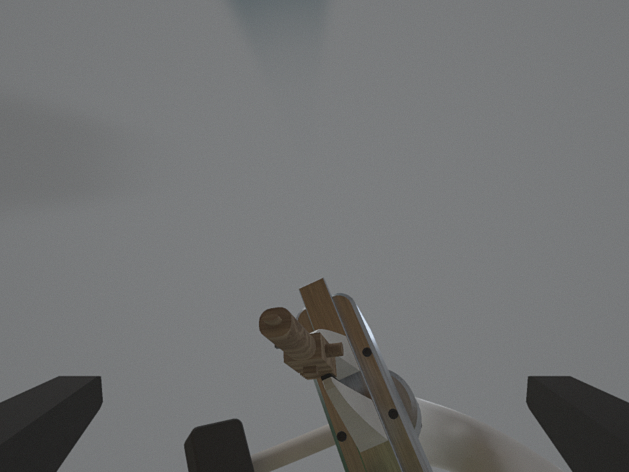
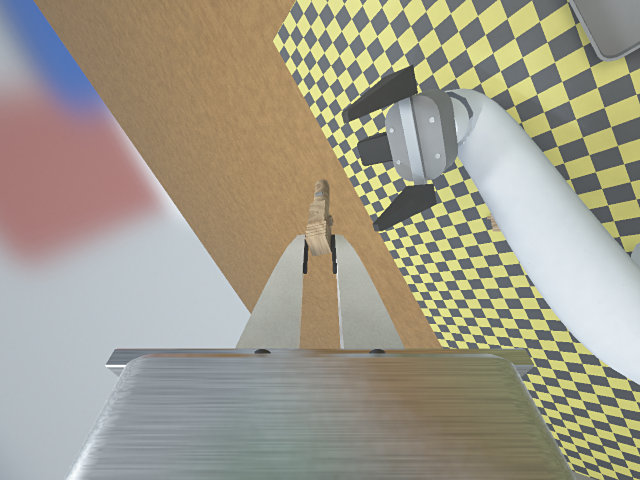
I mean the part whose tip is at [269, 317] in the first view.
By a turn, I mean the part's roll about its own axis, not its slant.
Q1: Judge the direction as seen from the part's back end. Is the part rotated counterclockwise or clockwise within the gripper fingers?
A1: counterclockwise

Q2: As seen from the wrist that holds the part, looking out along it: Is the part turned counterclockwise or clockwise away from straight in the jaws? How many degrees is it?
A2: counterclockwise, 17°

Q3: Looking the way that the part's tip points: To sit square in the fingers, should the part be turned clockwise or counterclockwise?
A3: clockwise
